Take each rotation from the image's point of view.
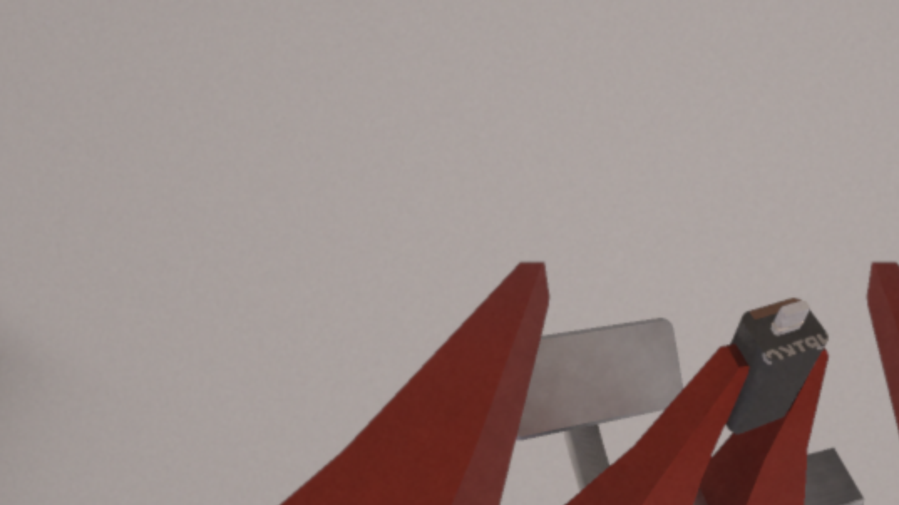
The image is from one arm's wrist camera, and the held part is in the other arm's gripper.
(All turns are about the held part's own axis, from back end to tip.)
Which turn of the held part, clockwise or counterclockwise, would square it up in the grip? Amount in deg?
5.9° clockwise
